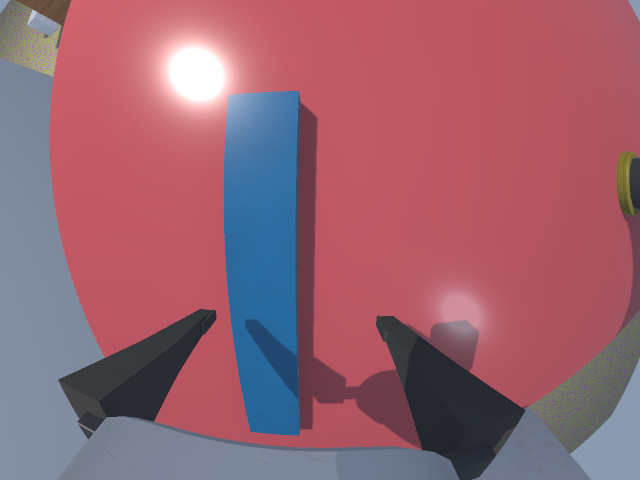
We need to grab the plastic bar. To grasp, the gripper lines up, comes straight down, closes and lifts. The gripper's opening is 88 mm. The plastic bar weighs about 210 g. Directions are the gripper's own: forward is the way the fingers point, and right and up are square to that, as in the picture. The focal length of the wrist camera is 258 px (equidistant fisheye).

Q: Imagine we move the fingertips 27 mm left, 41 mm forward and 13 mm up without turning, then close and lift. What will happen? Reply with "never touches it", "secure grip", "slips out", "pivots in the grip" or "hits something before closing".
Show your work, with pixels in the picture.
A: Open fingertips: (201, 269) and (325, 274)
Their height above the table: 7 mm
Way in: clear.
The fingers overlap it by 13 mm from their tips.
Width at the pads: 44 mm
Once gripped, the pads press on it head-on.
Weight: about 210 g
Center of mass: (264, 298), 18 mm horizontally from the middle of where it's gripped
The pads can hold that.
Answer: secure grip
